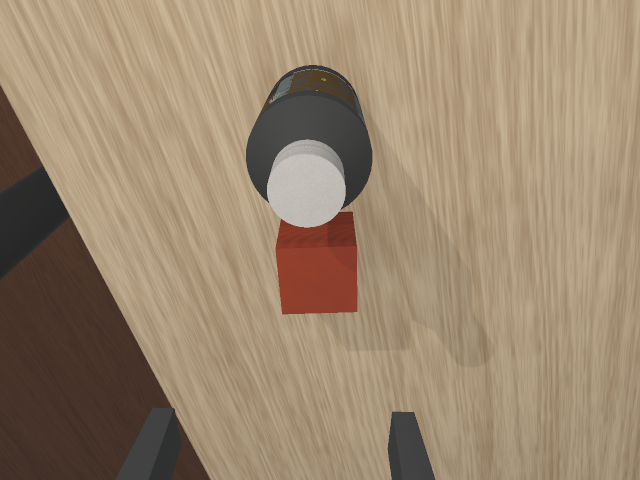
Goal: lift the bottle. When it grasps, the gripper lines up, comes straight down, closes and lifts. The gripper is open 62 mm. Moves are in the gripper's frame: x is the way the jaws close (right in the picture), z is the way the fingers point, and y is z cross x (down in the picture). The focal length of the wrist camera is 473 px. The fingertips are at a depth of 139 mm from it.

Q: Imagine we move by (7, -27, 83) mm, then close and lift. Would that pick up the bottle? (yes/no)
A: no

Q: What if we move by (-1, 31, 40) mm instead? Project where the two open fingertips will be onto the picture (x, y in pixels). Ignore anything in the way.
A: (213, 397) and (368, 400)

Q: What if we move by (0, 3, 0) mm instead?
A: (179, 434) and (388, 438)

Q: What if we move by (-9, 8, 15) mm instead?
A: (165, 406) and (354, 409)
